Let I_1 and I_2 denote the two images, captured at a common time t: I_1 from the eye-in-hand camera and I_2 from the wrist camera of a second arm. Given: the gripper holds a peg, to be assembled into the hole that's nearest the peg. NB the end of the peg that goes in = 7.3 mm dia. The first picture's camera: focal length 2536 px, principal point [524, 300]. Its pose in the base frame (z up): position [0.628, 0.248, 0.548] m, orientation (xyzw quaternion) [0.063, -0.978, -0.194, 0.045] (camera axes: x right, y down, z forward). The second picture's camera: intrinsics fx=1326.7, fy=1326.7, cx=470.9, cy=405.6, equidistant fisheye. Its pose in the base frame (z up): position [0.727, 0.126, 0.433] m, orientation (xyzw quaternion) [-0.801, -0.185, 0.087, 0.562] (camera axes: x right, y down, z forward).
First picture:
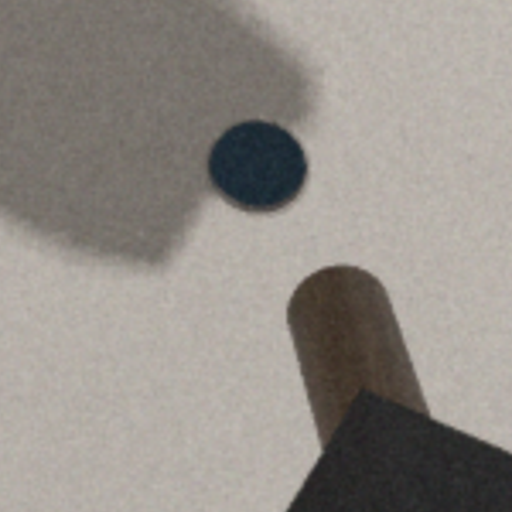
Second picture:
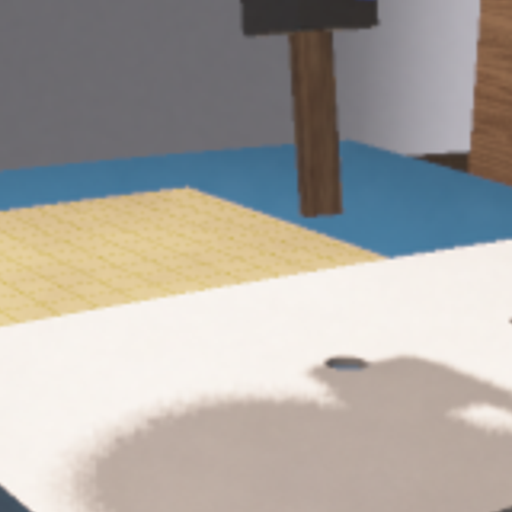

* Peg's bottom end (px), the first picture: [338, 312]
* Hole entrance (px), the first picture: [257, 169]
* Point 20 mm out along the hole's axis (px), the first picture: [248, 264]
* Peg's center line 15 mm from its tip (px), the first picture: [371, 415]
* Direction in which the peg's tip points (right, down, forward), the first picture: [-0.20, -0.44, 0.87]
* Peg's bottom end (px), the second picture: [321, 214]
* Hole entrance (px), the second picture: [347, 361]
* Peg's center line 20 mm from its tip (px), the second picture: [314, 95]
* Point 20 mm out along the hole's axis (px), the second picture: [352, 247]
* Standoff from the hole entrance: 24.6 mm
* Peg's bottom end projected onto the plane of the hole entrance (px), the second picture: [316, 353]
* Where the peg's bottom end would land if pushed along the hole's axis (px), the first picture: [339, 190]
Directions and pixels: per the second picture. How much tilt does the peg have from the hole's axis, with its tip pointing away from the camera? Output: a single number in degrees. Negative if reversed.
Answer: -7
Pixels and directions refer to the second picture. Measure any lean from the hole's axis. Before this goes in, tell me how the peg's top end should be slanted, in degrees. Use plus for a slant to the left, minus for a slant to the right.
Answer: -6°
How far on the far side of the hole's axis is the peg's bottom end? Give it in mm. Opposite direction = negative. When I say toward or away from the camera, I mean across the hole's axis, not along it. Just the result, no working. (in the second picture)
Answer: 4.0
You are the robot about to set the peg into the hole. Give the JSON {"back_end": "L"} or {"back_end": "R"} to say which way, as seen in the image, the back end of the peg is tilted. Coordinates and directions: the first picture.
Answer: {"back_end": "R"}
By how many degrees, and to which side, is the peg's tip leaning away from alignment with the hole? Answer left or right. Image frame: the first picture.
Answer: 8 degrees, left
